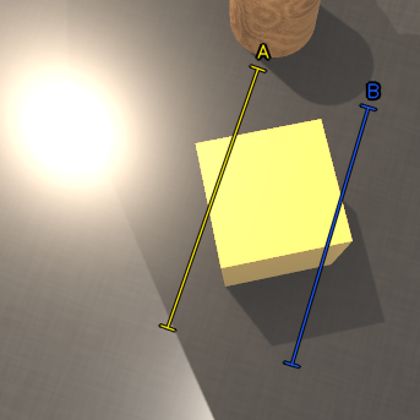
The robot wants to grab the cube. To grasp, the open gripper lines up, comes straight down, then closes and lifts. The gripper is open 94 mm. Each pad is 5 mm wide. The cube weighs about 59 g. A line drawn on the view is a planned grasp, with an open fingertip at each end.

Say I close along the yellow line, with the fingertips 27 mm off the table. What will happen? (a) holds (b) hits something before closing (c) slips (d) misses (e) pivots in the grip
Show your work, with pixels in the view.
Open fingertips: (167, 327) and (258, 68)
Way in: clear.
The fingers overlap it by 13 mm from their tips.
They meet a corner or a slope.
That's too steep for friction to hold.
Answer: c
